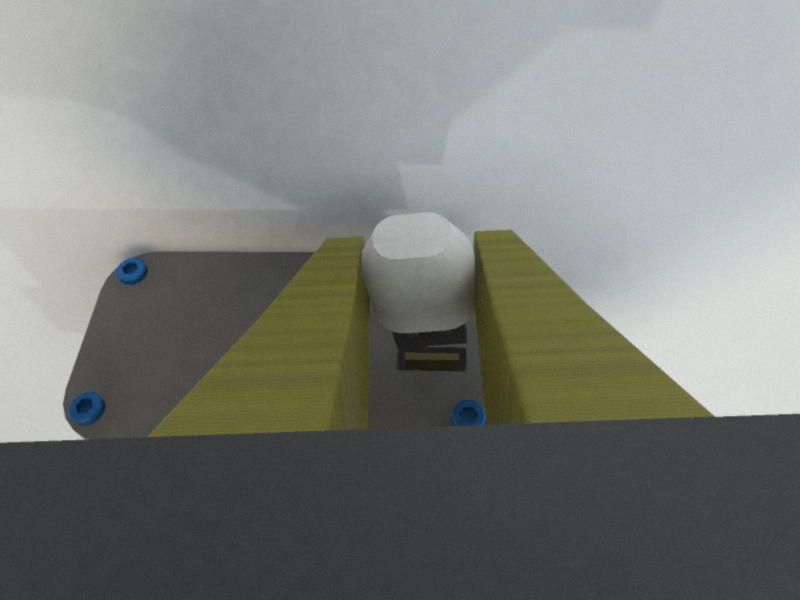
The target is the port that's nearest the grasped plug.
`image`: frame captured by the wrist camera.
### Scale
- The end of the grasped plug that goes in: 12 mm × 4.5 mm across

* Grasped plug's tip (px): x=431, y=334
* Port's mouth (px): x=431, y=358
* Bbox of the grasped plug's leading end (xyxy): [396, 319, 467, 349]
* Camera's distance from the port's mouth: 11.6 cm
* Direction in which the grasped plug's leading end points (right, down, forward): [0.12, 0.45, 0.88]
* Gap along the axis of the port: 5.5 mm
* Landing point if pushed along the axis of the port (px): x=431, y=350
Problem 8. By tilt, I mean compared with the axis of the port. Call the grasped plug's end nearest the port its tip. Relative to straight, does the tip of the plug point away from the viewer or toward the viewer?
away
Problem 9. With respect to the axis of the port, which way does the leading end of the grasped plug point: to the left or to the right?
Right
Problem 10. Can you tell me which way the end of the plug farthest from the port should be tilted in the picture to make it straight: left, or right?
Right
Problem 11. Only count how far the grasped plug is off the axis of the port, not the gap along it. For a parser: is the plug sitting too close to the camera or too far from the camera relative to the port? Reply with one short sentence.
It is too far from the camera.
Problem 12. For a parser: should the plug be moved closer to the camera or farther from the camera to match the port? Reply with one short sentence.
It should be moved closer to the camera.
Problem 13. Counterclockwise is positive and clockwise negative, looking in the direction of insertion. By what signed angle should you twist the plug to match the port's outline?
-4°
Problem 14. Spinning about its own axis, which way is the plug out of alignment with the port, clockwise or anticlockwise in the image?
It's out anticlockwise.
